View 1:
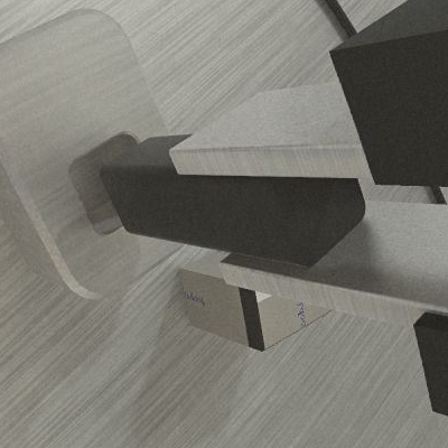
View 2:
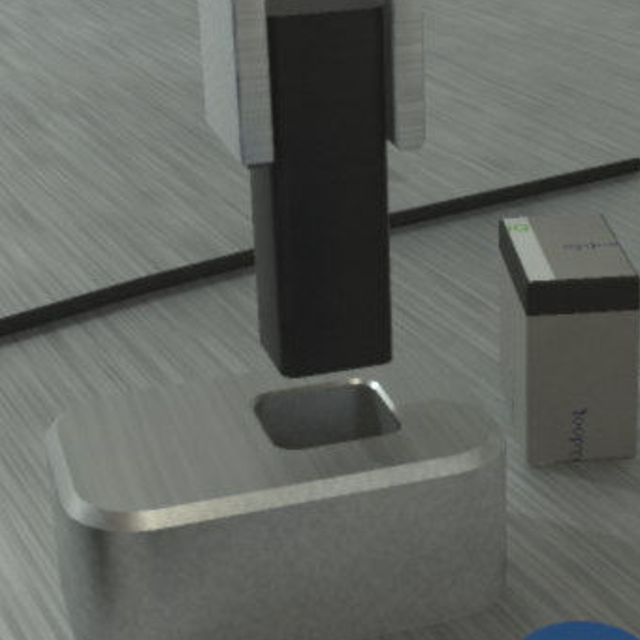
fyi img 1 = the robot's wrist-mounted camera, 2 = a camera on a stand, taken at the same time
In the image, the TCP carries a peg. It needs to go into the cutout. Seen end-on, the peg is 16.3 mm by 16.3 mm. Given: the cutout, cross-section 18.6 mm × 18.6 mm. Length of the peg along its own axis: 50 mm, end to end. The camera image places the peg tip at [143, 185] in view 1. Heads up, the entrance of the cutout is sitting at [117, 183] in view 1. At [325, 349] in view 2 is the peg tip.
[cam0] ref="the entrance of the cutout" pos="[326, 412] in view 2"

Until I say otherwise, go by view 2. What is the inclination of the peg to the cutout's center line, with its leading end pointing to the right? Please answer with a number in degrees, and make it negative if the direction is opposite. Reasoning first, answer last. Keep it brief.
Leading end at [325, 349]
30 mm back along its center line: [316, 147]
If it were straight, that would be at [316, 147]
The difference has a component of 0.2 px to the right
At about 7.36 px/mm, that's 0.2 / 7.36 = 0.0 mm
Its back end leans asin(0.0 / 30) = 0° that way
=> 0
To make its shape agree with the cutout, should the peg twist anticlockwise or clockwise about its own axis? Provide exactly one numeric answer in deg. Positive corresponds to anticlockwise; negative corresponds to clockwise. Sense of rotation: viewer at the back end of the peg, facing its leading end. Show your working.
Across its leading end, its midline runs from [269, 357] to [379, 340]
Matched to the cutout, that would run from [269, 357] to [379, 340]
So it's rolled about 0°
=> 0
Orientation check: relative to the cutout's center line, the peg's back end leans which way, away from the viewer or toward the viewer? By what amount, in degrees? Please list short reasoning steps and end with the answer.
If it were straight, the peg would be seen about 66° from end-on
It's seen about 66° from end-on
Its back end leans 66 - 66 = 0°
=> 0 degrees
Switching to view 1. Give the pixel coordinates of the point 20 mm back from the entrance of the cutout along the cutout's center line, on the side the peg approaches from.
[165, 186]
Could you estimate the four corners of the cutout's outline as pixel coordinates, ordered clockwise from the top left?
[65, 167], [131, 128], [164, 199], [102, 240]
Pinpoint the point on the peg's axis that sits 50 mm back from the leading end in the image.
[320, 194]
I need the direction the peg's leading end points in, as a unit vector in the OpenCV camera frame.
[-0.45, 0.00, 0.89]
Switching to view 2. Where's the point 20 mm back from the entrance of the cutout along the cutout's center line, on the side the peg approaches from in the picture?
[320, 283]
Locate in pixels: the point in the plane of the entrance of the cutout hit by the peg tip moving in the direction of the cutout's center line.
[327, 409]
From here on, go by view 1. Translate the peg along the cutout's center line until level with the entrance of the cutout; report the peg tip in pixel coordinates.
[121, 183]
